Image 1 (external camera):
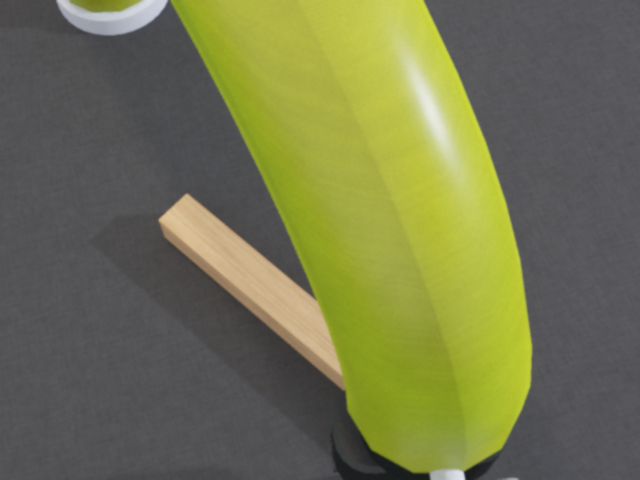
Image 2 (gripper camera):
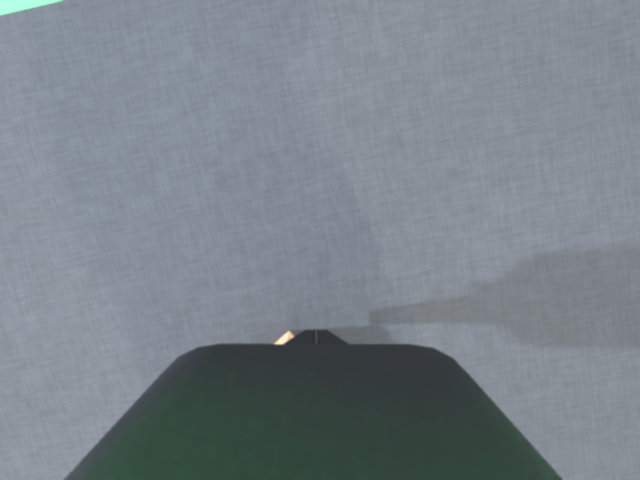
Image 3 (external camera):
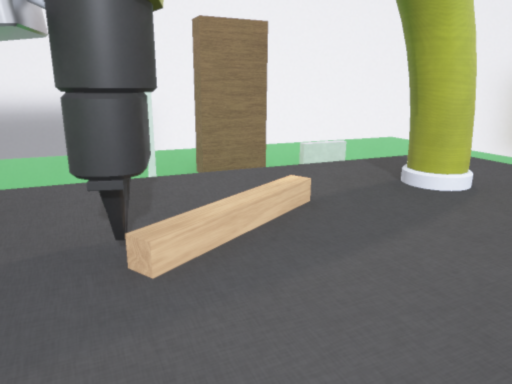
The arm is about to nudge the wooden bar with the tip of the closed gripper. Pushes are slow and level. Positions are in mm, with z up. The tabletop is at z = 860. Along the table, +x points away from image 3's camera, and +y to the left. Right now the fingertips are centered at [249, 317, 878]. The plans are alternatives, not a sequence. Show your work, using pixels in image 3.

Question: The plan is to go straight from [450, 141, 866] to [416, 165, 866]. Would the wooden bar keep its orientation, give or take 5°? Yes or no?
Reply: Center of mass: [239, 213]
Path: [315, 187] to [299, 194]
Looking along the push, its line passes 1 mm left of the center of mass.
That leaves almost no lever to turn it.
Answer: Yes

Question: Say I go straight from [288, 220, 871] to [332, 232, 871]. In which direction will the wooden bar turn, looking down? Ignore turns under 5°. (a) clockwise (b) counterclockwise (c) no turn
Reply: Center of mass: [239, 213]
Path: [251, 229] to [239, 212]
Looking along the push, its line passes 1 mm right of the center of mass.
That leaves almost no lever to turn it.
Answer: c
